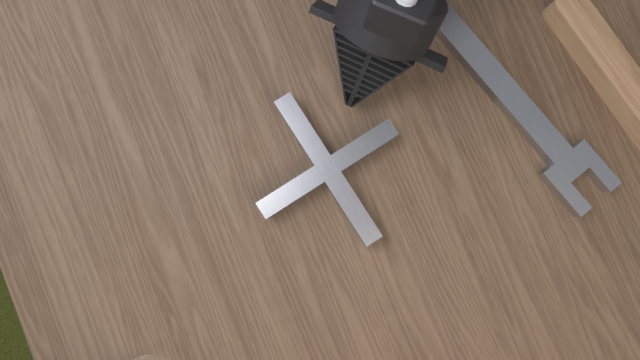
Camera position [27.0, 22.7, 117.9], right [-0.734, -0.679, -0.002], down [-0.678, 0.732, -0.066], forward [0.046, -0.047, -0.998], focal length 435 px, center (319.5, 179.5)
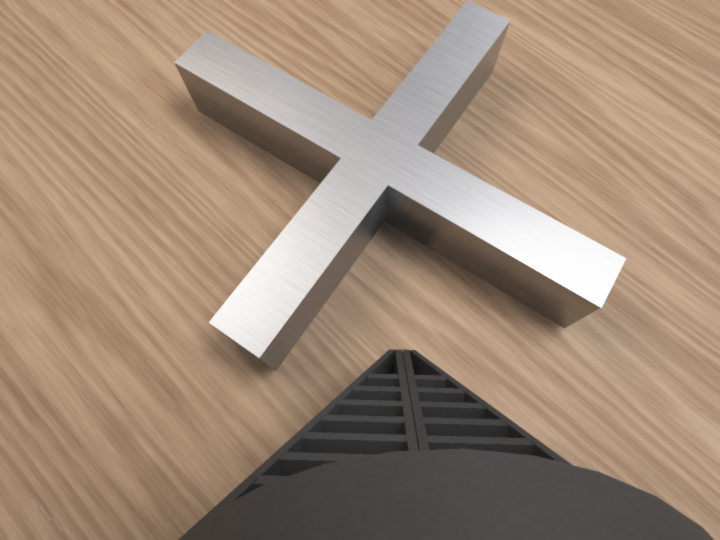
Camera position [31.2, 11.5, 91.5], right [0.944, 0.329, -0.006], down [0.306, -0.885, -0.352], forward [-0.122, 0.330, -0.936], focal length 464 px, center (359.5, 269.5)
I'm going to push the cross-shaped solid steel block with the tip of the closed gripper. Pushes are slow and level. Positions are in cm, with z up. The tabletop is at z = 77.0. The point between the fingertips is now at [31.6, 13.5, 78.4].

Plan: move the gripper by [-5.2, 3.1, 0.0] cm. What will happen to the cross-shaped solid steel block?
It slides, and turns clockwise by about 20° (seen from above).
